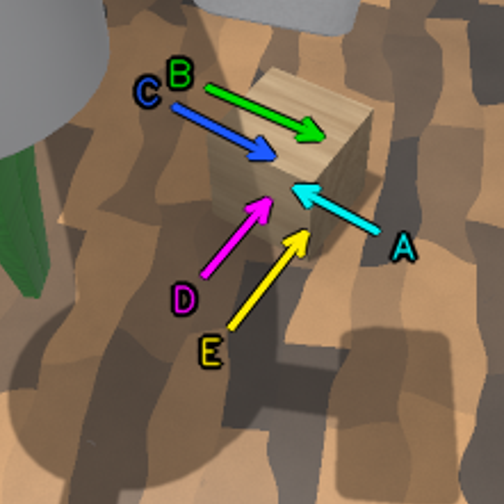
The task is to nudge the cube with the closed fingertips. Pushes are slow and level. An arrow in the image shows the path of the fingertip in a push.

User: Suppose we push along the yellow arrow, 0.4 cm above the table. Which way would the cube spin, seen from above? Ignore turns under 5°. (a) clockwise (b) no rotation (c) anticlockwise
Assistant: c
